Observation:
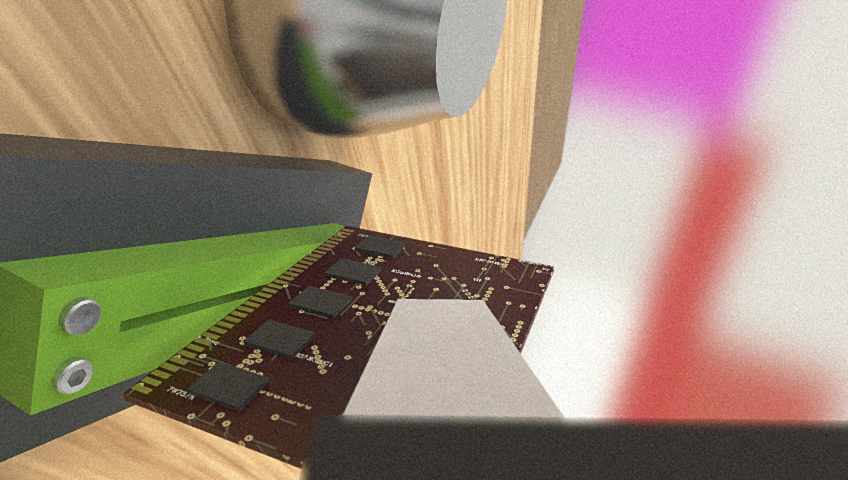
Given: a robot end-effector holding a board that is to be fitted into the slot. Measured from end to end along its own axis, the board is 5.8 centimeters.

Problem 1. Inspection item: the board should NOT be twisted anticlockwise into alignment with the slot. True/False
True

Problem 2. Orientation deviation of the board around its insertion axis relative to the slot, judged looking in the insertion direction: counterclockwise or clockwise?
counterclockwise

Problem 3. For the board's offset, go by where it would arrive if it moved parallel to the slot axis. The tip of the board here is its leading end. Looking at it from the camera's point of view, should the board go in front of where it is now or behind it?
behind

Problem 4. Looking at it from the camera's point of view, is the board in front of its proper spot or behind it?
front

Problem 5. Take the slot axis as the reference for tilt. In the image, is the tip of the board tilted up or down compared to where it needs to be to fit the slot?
down
